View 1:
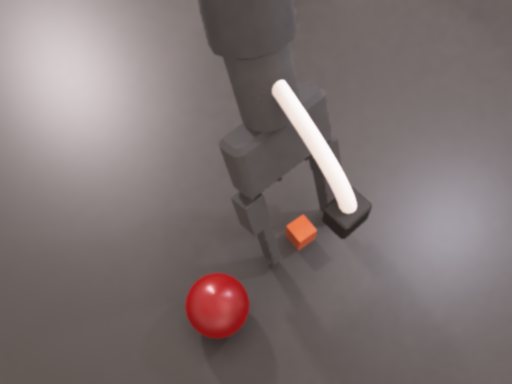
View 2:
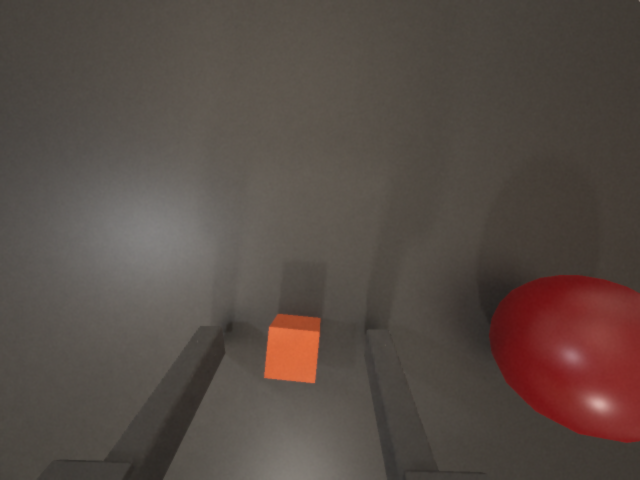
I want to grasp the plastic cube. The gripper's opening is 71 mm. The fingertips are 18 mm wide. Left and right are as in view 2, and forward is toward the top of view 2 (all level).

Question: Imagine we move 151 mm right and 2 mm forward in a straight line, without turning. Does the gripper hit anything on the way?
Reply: Yes
